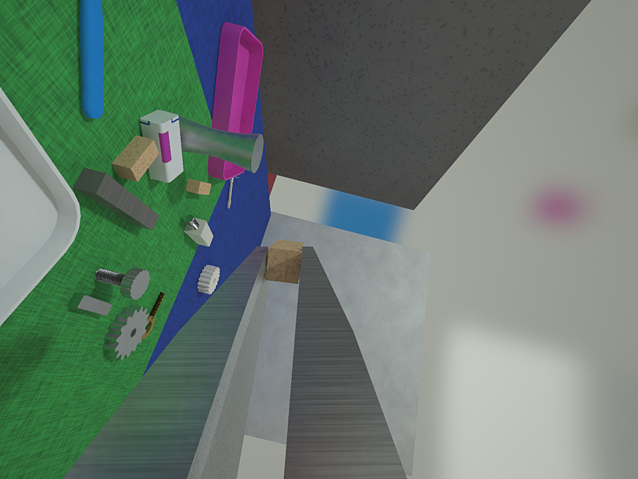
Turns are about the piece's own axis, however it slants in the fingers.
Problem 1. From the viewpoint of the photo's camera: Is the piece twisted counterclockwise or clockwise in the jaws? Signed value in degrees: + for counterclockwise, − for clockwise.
-7.4
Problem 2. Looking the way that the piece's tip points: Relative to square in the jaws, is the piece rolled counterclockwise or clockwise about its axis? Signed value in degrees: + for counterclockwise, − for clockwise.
-7.4
